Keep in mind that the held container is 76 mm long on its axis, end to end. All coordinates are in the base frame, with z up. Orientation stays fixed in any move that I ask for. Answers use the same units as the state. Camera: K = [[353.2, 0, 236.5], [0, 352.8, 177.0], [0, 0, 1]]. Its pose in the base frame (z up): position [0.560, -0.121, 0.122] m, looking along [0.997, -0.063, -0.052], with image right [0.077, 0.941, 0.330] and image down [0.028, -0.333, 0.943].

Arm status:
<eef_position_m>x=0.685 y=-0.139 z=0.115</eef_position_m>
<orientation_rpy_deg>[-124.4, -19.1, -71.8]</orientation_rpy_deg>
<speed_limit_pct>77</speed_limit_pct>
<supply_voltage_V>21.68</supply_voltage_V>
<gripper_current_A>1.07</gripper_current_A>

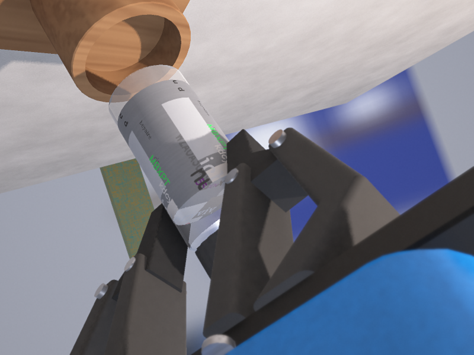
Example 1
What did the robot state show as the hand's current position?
x=0.685 y=-0.139 z=0.115
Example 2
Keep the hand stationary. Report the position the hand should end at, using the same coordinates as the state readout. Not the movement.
x=0.685 y=-0.139 z=0.115
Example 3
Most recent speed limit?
77%
